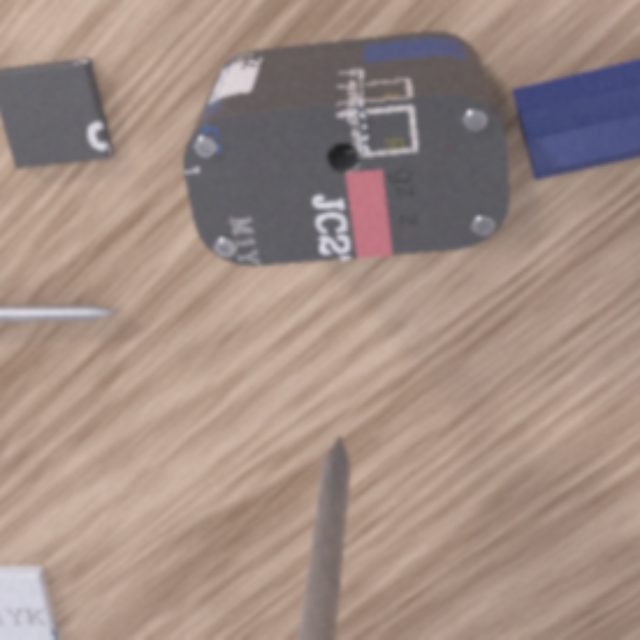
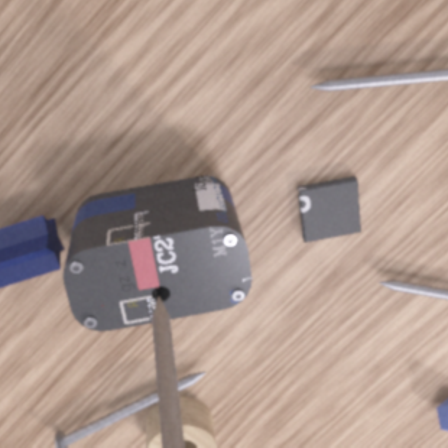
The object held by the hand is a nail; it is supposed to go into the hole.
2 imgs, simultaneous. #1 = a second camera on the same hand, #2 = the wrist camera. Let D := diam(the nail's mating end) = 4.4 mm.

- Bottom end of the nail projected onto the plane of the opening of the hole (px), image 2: [155, 215]
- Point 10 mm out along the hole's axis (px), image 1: [342, 182]
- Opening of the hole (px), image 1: [343, 158]
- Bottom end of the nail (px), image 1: [339, 437]
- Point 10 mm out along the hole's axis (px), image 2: [161, 314]
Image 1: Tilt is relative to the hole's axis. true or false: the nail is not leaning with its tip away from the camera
false
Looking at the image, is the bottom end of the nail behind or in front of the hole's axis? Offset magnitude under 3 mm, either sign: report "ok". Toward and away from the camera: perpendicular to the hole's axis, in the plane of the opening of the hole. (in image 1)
Behind
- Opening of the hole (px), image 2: [161, 294]
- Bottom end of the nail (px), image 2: [158, 298]
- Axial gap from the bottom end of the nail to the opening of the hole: 40.2 mm
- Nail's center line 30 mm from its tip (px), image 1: [323, 585]
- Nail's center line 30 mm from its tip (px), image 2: [169, 406]
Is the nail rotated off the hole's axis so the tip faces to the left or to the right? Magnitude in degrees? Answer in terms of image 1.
Right, 3°
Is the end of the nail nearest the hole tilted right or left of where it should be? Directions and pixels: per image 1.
right
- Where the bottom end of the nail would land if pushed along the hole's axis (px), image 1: [345, 292]
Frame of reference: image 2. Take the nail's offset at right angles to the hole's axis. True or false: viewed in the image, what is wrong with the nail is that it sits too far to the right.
False
